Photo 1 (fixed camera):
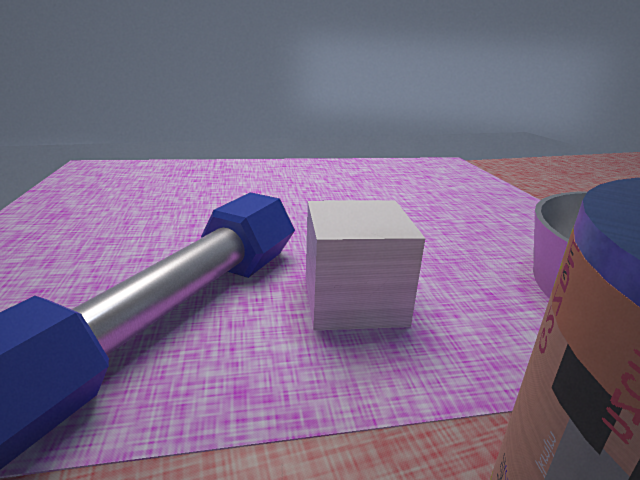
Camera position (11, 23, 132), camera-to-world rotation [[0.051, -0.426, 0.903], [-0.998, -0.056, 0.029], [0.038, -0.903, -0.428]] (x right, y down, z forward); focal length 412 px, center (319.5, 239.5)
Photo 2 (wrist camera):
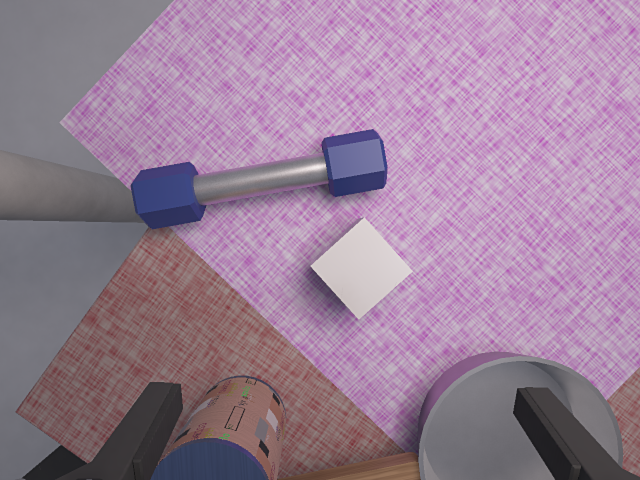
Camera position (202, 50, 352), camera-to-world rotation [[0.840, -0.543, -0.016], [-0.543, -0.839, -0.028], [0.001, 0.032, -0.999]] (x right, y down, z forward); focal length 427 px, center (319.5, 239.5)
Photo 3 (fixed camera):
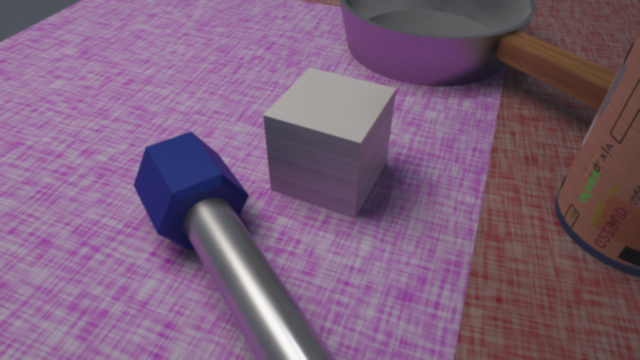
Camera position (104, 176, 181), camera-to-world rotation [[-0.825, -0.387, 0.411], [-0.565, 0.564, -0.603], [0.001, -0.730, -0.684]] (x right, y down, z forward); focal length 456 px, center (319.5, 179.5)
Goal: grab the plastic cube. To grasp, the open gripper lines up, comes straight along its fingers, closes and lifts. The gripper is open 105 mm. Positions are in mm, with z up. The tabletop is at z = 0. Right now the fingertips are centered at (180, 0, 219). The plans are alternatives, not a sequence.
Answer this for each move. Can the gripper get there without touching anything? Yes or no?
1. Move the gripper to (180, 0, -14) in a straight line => No
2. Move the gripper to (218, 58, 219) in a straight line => Yes
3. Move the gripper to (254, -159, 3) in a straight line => No
